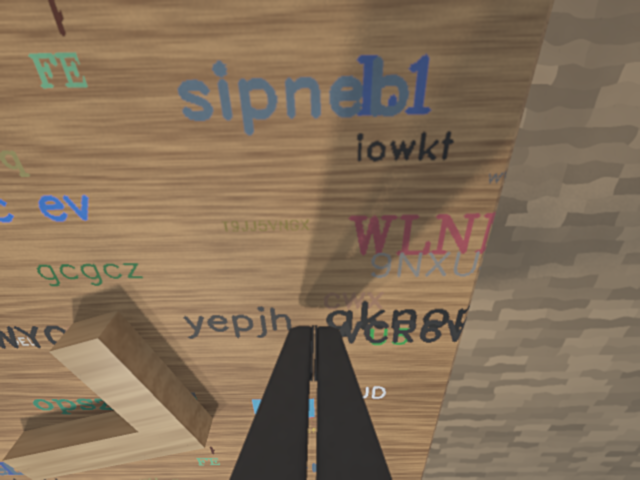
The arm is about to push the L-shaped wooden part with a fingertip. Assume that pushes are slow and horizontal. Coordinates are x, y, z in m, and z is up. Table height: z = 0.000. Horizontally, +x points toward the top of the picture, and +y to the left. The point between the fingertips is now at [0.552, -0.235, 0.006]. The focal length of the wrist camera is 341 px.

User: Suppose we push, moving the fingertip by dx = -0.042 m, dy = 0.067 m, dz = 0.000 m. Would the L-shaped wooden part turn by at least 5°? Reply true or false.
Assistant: false

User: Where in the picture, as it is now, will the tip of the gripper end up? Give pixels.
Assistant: [153, 402]

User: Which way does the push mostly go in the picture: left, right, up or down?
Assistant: left

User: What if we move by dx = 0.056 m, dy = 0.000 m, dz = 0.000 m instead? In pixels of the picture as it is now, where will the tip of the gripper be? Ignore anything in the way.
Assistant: [312, 177]

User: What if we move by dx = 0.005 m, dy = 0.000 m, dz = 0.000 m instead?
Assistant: [314, 319]

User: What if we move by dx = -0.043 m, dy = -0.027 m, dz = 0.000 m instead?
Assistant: [381, 403]
